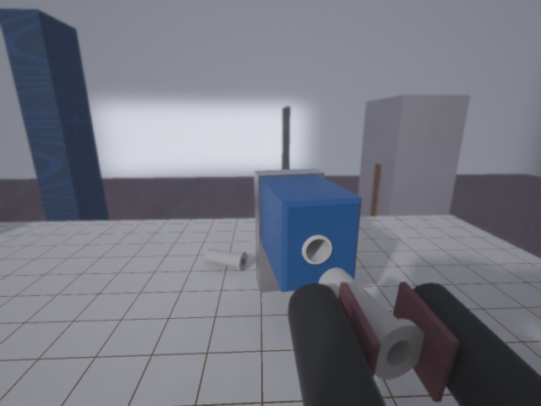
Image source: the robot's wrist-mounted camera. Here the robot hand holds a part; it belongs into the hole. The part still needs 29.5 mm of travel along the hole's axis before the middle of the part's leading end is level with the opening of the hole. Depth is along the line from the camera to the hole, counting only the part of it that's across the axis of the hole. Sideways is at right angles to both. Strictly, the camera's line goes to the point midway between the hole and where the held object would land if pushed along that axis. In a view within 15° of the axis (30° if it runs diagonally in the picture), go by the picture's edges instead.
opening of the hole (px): (317, 250)
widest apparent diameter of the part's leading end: 33 px
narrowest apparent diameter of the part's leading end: 26 px
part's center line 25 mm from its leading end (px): (389, 343)
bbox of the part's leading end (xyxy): [318, 267, 347, 297]
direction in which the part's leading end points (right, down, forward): [-0.29, -0.27, 0.92]
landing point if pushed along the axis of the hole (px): (303, 242)
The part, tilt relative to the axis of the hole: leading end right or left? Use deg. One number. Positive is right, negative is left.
-4
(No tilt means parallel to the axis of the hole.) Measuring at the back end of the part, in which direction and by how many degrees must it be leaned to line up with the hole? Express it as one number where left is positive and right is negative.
+4°
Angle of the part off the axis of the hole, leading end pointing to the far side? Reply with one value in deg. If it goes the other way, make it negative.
-3
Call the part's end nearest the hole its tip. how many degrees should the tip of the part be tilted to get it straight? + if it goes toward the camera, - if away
-3°
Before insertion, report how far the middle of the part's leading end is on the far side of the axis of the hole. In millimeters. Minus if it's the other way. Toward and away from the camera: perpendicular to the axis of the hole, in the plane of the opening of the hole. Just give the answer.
-7.0
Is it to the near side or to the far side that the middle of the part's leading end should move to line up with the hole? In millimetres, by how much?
far side, 7.0 mm
